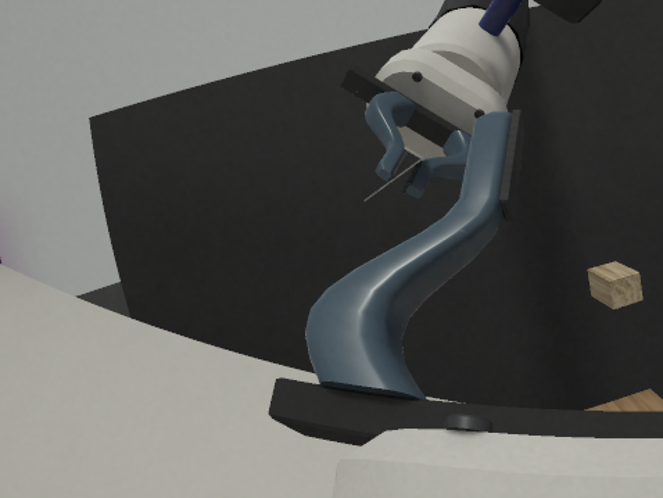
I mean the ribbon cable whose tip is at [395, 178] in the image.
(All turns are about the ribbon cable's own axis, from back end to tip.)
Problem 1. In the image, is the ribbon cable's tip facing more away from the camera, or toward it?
toward
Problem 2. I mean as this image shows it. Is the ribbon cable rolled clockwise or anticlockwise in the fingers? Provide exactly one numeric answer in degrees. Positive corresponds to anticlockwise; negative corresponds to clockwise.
-24
